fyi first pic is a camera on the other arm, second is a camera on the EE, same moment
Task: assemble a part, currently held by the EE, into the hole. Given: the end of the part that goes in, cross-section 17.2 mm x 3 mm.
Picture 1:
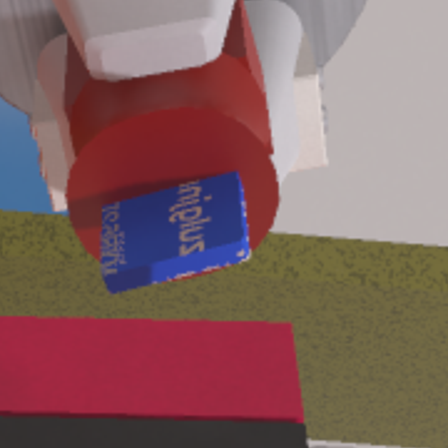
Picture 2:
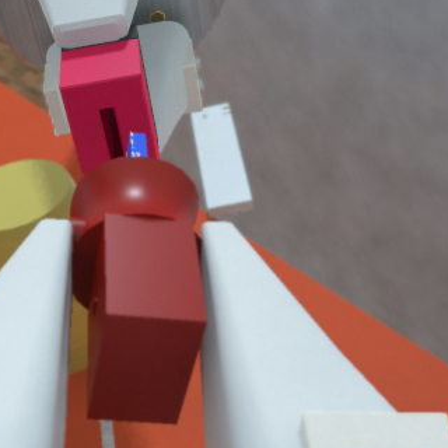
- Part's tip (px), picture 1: [175, 268]
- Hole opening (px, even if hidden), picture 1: [138, 381]
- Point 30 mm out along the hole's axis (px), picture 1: [137, 228]
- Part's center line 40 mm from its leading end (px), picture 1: [168, 98]
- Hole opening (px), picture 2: [113, 142]
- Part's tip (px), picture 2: [131, 166]
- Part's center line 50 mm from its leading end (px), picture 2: [142, 352]
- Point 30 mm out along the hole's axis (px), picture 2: [117, 230]
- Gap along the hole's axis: 15.8 mm
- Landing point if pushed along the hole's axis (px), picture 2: [128, 123]
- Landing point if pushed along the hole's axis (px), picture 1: [178, 352]
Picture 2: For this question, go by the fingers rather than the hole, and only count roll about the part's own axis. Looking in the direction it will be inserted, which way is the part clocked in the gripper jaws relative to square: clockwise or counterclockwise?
Clockwise
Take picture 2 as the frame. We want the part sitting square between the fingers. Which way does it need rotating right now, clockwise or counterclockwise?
It needs rotating counterclockwise, by 7°.
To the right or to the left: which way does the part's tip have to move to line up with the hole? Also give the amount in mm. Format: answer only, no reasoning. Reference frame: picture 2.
Left, 3.5 mm
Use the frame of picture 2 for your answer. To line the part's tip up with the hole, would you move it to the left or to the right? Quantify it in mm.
Left, 3.5 mm
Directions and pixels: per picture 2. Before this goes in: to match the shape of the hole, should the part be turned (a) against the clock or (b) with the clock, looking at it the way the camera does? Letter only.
a
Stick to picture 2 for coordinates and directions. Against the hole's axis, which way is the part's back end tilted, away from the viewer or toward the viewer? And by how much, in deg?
0°
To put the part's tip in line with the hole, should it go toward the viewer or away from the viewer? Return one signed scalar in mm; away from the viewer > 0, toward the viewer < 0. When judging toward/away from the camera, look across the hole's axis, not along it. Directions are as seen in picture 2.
4.7
